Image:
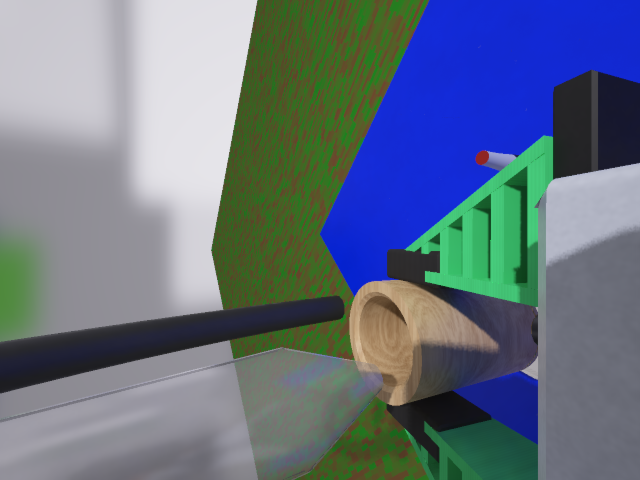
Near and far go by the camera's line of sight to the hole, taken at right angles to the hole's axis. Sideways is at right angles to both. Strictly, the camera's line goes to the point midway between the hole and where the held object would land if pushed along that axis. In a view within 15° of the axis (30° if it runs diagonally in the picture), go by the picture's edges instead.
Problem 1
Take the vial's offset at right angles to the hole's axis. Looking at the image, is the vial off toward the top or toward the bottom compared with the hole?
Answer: It's off toward the bottom of the image.

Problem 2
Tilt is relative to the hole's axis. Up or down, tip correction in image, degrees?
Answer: Down 5°

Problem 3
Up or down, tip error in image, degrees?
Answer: Up 5°

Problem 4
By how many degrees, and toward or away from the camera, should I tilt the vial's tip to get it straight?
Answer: 3 degrees, away from the camera.

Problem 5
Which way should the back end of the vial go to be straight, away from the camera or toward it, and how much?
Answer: Toward the camera, 3 degrees.

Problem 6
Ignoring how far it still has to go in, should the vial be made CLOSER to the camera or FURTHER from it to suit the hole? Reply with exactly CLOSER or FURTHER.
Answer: FURTHER

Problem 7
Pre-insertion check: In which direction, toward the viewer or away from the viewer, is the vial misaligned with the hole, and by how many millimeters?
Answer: Toward the viewer, 9.3 mm
